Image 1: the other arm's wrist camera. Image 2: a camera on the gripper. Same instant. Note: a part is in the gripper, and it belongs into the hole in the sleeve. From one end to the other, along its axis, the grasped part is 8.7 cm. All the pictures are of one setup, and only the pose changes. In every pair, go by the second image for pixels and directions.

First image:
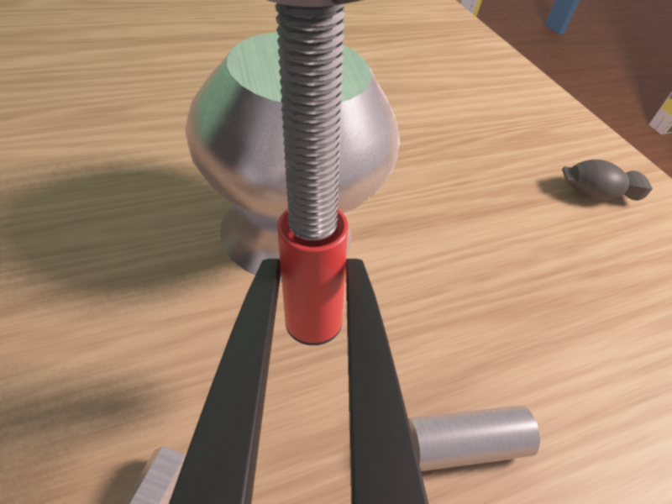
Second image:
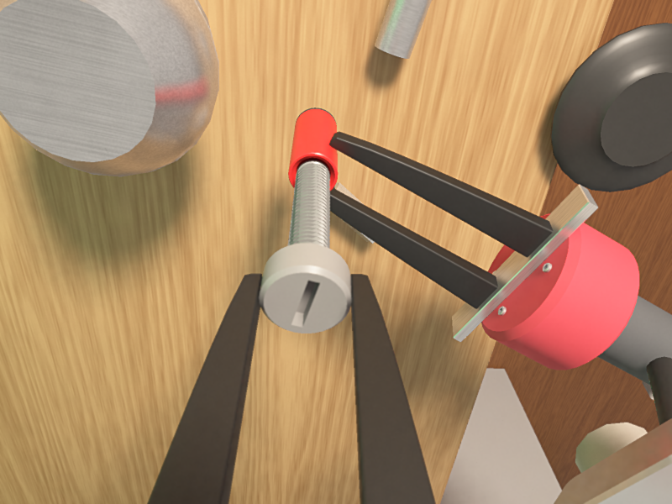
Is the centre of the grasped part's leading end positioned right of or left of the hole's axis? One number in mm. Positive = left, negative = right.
0.0

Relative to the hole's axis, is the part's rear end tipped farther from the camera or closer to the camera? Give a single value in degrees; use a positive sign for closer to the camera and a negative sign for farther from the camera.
0

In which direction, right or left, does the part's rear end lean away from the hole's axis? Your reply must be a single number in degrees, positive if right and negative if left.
0
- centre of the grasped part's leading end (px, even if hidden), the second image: (313, 175)
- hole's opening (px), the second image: (313, 175)
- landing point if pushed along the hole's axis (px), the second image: (313, 175)
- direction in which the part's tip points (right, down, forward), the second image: [-0.01, -0.60, 0.80]

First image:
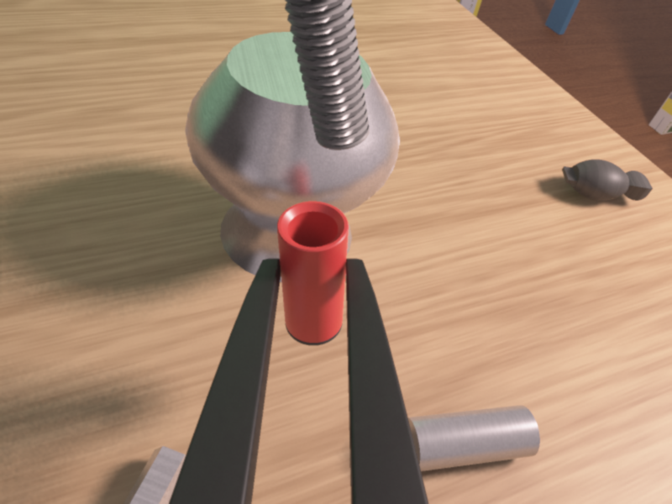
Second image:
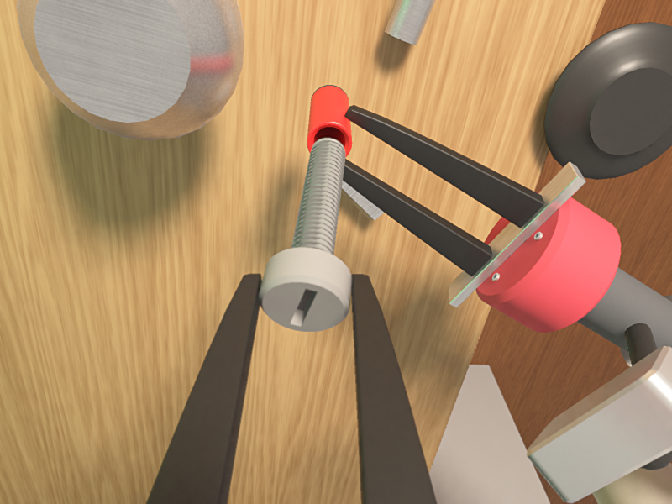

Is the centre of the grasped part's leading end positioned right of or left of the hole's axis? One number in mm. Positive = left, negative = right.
+0.5

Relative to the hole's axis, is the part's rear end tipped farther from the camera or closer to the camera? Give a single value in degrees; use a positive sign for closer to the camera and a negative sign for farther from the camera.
-10

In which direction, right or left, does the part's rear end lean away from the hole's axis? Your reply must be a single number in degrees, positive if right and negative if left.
-5
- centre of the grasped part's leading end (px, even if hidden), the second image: (328, 152)
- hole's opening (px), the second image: (329, 143)
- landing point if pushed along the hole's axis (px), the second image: (328, 124)
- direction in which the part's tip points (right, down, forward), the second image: [0.08, -0.73, 0.68]
